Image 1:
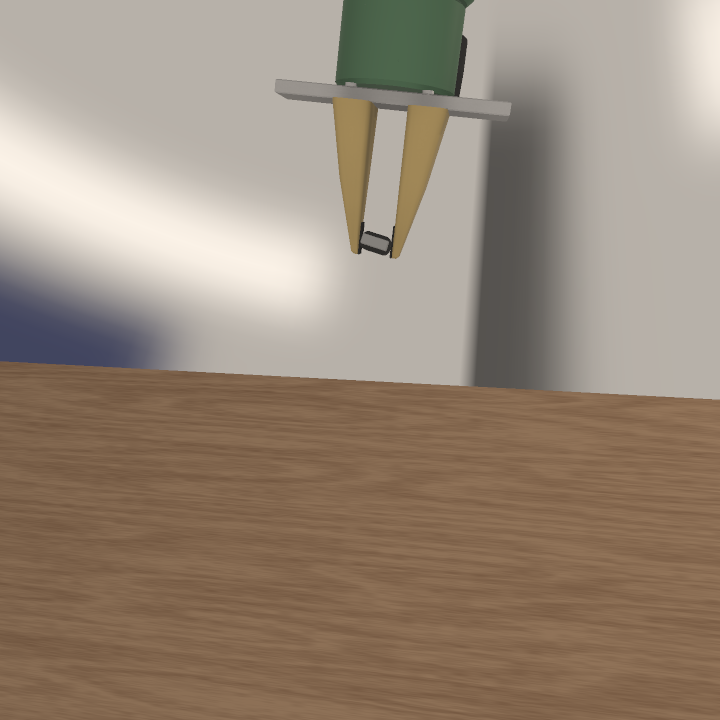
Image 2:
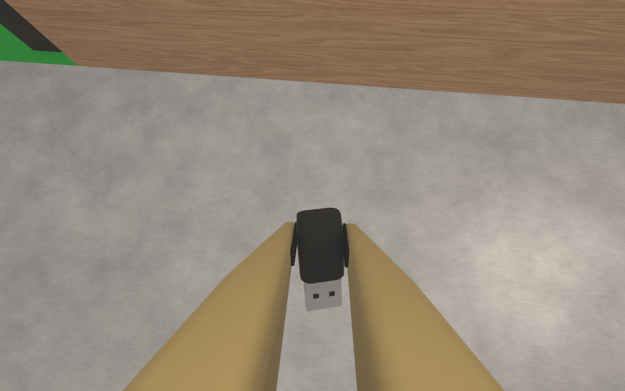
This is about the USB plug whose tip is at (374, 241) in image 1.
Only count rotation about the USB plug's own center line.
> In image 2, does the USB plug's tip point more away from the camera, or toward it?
Away

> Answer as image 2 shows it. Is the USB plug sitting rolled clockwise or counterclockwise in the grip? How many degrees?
Counterclockwise, 11 degrees
